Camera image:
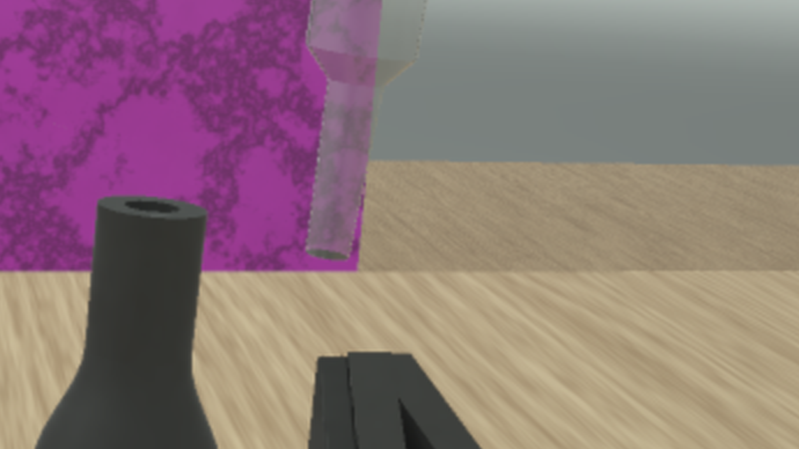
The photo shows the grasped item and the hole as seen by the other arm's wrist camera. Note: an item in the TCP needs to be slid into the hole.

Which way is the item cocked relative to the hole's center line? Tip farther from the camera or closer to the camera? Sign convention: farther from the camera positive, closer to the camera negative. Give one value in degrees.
1

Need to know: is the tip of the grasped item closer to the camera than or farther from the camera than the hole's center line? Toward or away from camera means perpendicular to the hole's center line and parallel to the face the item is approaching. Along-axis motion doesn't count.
Closer

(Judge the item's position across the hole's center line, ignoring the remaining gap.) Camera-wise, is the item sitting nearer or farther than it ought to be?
nearer

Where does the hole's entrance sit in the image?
(152, 206)

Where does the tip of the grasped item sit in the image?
(327, 254)

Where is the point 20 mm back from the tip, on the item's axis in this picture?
(360, 57)

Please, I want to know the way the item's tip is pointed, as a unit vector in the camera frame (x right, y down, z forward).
[-0.13, 0.95, 0.28]

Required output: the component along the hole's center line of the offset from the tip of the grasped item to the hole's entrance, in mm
3.1 mm

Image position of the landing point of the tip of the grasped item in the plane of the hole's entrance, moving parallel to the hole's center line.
(323, 283)
